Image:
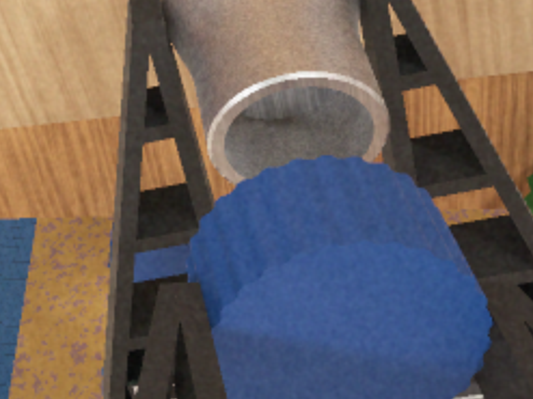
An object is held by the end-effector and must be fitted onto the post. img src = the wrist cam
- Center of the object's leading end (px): (314, 257)
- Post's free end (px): (298, 139)
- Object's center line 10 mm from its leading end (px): (336, 317)
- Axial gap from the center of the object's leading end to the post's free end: 23 mm
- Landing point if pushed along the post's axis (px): (278, 123)

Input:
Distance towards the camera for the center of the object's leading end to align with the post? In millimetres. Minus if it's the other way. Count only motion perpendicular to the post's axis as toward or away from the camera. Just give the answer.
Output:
-4

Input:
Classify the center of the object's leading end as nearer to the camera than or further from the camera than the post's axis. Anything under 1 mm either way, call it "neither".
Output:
Nearer

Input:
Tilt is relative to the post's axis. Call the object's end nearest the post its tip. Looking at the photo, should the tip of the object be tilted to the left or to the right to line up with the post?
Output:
To the right.

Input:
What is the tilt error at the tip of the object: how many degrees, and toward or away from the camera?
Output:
9° away from the camera

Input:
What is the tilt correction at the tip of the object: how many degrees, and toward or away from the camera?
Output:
9° toward the camera
